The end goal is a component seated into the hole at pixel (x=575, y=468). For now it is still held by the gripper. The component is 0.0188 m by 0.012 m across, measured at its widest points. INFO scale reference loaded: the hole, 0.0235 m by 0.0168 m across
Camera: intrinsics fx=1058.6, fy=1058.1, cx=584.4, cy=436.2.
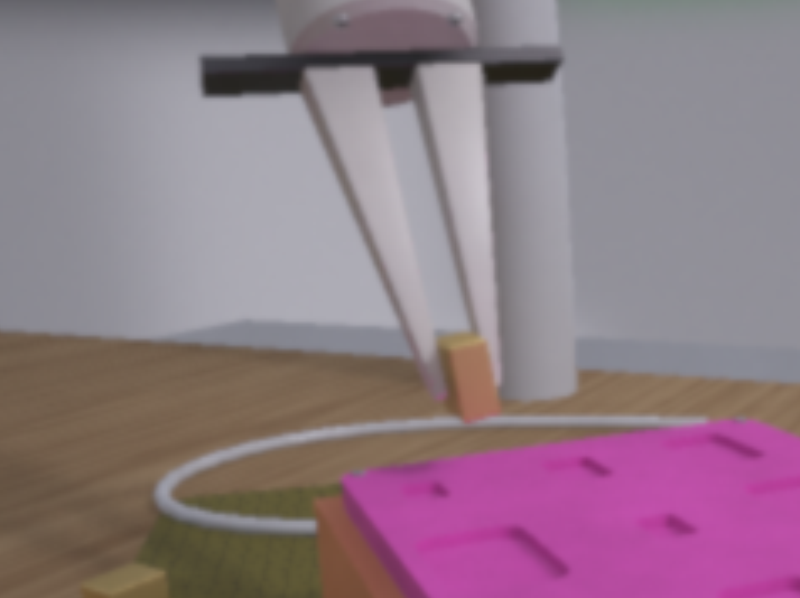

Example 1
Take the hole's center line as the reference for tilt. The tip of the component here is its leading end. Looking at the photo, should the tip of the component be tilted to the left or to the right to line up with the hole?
To the left.
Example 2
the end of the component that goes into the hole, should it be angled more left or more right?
left
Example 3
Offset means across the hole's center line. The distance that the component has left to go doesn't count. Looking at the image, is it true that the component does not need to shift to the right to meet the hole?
No
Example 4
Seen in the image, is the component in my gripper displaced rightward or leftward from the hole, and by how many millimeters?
Leftward, 30 mm
